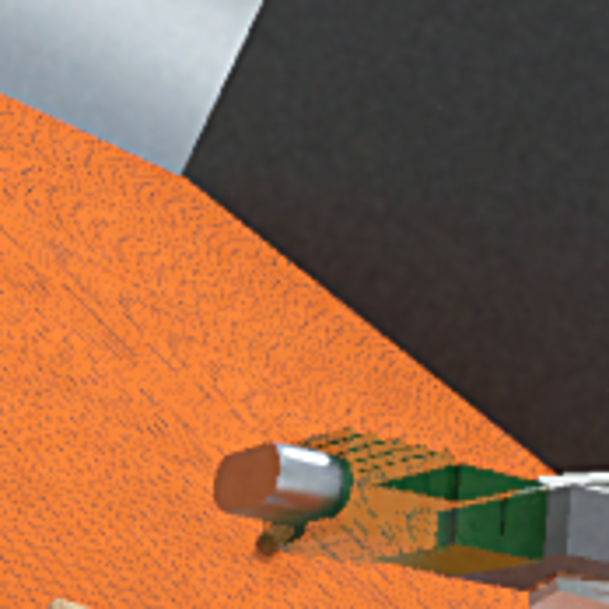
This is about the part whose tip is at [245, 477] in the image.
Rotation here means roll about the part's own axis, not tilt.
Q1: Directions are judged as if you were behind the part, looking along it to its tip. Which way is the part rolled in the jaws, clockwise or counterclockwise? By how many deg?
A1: Counterclockwise, 17°
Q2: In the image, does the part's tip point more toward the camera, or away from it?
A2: Toward
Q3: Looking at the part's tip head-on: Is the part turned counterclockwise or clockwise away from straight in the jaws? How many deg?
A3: Clockwise, 17°
